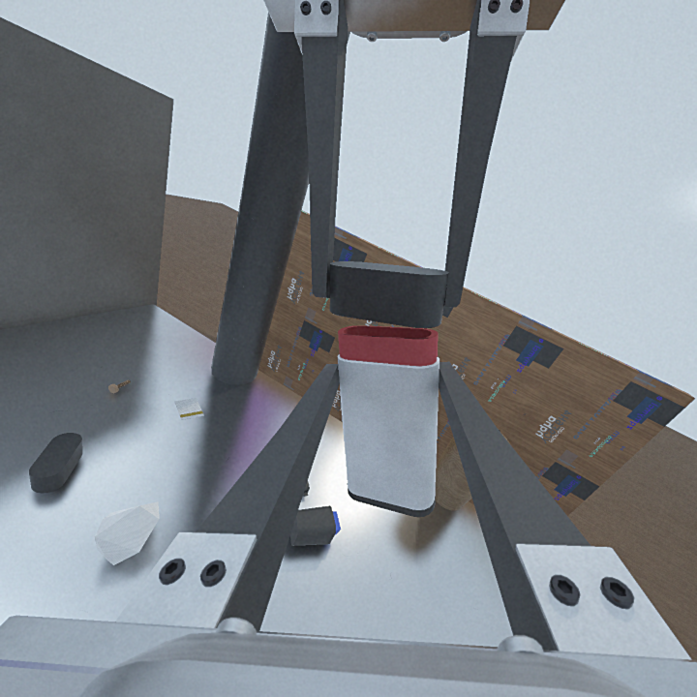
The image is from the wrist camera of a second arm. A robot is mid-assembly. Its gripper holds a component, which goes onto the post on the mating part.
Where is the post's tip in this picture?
(386, 331)
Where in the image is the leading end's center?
(383, 315)
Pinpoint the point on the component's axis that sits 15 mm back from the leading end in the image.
(386, 283)
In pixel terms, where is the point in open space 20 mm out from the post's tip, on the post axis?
(385, 290)
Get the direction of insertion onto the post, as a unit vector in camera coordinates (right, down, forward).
[0.04, 0.95, 0.30]
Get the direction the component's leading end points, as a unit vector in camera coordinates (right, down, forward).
[-0.05, 0.93, 0.36]
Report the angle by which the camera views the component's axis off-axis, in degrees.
75
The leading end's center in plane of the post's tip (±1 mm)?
No
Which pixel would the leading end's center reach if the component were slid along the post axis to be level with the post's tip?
(384, 333)
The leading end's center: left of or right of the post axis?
Left
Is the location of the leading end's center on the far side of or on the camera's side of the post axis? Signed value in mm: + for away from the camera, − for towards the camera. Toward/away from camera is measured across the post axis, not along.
-2.7
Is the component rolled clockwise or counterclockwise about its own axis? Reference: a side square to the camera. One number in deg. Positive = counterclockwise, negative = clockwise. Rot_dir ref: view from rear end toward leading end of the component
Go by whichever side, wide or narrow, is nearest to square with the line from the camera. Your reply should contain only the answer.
-17
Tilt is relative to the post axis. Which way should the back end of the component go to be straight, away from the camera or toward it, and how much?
Away from the camera, 4 degrees.
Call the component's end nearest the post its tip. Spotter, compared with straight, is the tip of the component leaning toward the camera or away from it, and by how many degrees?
Away from the camera, 4°
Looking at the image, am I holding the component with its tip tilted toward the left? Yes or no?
Yes
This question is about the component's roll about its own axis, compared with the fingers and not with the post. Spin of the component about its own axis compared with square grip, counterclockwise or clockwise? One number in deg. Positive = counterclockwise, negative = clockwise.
-15
